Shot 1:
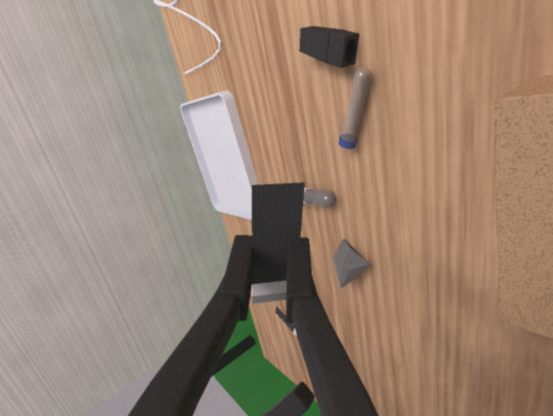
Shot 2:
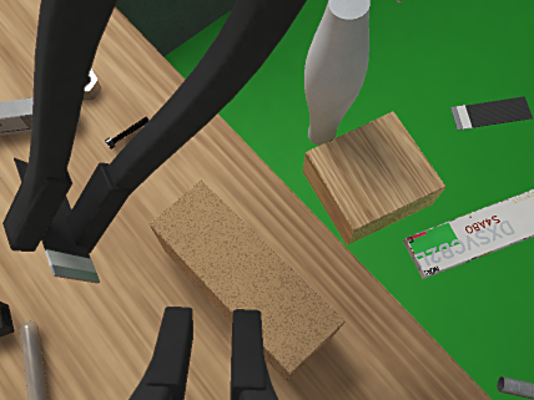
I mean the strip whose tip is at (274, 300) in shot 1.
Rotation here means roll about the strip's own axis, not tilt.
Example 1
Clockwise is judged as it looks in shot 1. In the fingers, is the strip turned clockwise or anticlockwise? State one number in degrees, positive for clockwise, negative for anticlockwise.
-14

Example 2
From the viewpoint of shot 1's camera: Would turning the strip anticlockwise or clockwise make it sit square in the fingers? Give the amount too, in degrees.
clockwise, 14 degrees
